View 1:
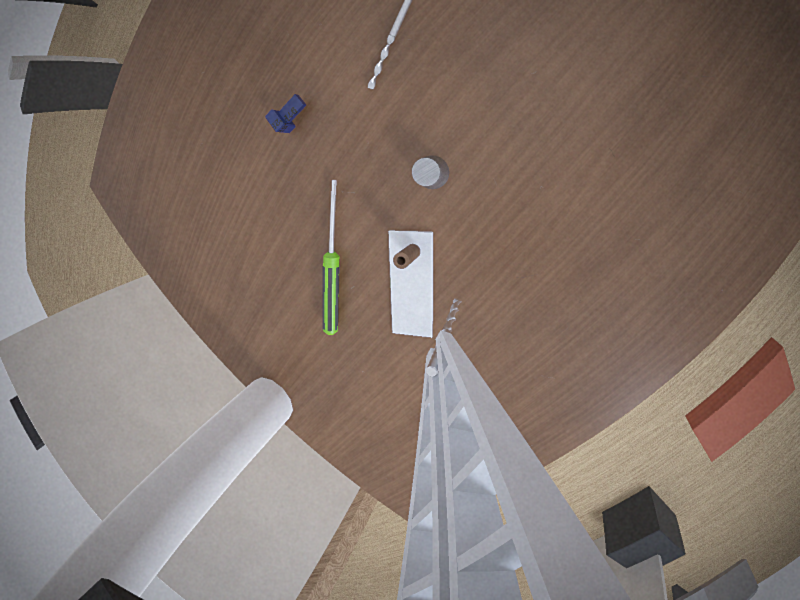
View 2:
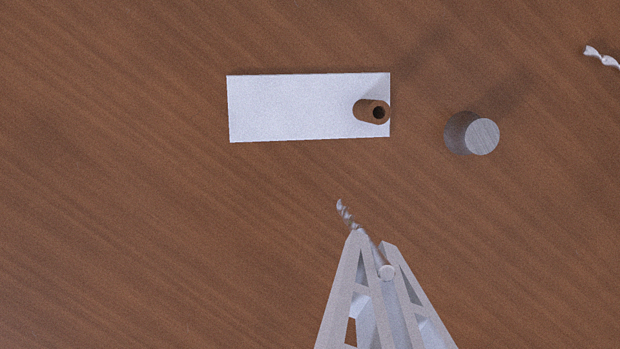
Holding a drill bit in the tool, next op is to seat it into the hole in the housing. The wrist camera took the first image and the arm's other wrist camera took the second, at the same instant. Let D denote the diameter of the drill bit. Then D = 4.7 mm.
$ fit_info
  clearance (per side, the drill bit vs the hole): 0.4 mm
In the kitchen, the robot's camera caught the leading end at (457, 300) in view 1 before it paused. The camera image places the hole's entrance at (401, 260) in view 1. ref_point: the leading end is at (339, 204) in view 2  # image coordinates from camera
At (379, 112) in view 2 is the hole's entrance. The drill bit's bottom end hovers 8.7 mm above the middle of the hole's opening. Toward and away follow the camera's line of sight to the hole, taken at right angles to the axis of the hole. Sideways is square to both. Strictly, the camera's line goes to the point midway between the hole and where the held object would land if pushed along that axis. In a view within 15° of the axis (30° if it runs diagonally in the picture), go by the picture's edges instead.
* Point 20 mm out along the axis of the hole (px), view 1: (389, 269)
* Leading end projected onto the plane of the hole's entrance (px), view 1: (460, 295)
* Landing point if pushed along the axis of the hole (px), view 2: (335, 199)
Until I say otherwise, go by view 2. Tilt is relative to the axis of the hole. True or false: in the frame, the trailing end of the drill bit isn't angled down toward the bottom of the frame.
False
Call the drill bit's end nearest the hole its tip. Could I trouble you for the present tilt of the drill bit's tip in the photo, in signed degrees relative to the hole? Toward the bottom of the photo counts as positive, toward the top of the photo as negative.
-2°
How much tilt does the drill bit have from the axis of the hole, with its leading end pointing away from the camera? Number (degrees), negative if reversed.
+1
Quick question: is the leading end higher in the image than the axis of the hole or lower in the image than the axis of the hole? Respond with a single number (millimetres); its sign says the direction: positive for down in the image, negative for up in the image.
+39.9
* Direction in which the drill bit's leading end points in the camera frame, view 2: [-0.11, -0.19, 0.98]
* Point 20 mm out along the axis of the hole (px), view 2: (394, 115)
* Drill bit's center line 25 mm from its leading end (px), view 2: (351, 221)
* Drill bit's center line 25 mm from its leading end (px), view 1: (451, 319)
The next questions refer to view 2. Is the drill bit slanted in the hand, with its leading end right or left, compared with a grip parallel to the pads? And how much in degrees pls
1° right
